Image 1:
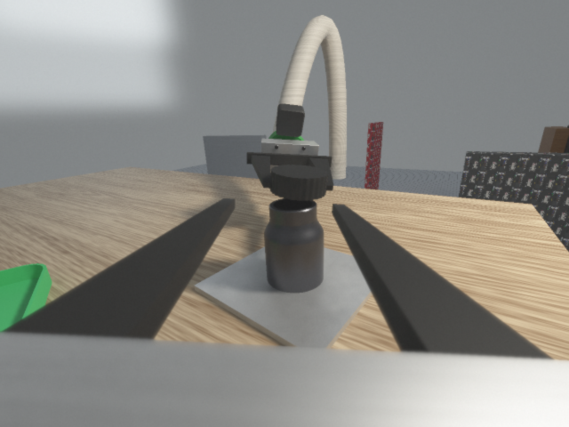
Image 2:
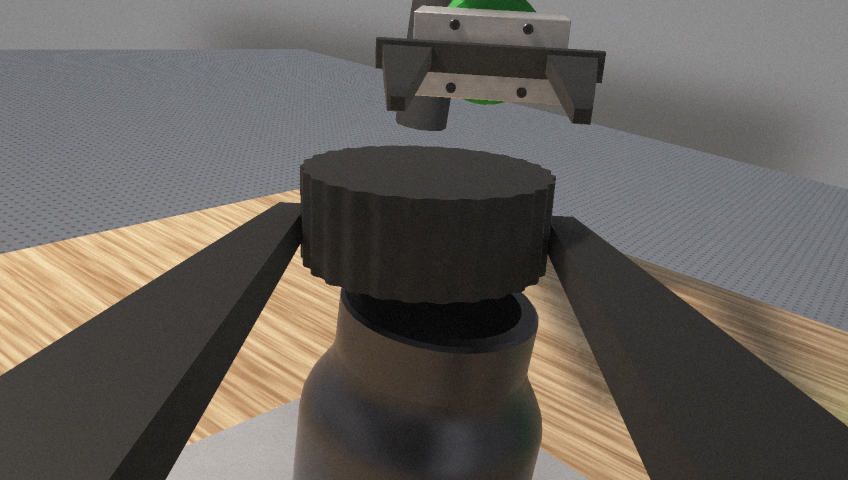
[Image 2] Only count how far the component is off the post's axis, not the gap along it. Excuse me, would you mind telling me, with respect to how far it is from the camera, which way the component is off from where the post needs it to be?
Too near the camera

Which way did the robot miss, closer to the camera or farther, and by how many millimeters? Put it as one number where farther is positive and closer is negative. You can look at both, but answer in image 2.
-3.7 mm

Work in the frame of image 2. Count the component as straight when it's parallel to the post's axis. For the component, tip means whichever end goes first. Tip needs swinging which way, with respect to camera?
Away from the camera.

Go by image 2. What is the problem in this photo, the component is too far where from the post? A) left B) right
A

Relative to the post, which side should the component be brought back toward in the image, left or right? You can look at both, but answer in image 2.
Right

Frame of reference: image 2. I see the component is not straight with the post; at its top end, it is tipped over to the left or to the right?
It is tipped to the left.
